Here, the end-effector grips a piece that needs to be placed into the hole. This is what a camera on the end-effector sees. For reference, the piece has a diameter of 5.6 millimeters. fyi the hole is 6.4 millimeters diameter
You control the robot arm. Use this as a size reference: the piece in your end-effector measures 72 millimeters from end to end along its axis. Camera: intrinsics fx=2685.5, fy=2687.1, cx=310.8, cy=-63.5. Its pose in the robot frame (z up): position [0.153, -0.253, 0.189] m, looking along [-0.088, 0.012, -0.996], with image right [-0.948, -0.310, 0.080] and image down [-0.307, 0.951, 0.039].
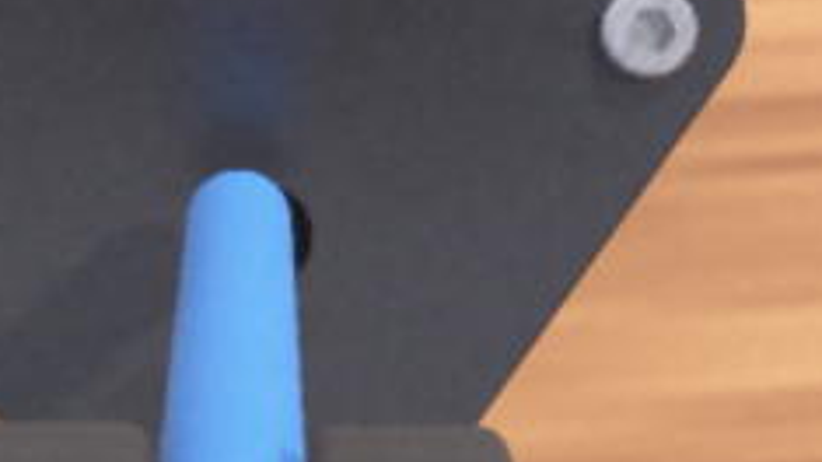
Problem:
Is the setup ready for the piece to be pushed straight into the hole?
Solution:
No. Move the piece 1.1 mm right and 2.8 mm down in the image. Then slide it straight in.
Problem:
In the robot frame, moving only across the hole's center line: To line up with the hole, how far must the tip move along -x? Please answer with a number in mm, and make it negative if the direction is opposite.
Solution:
1.9
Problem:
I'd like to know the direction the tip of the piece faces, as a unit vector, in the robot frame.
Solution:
[-0.03, -0.09, -1.00]
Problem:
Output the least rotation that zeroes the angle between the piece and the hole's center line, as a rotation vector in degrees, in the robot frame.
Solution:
[0, 0, 0]
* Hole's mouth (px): [258, 237]
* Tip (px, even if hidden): [238, 219]
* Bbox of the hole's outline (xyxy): [202, 182, 313, 291]
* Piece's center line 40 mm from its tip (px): [232, 440]
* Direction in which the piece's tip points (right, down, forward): [-0.02, -0.12, 0.99]
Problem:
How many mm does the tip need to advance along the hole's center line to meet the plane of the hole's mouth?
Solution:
Hard to tell from nearly end-on: roughly 4 to 20 mm. A look from the side would help.
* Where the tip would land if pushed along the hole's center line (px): [239, 189]
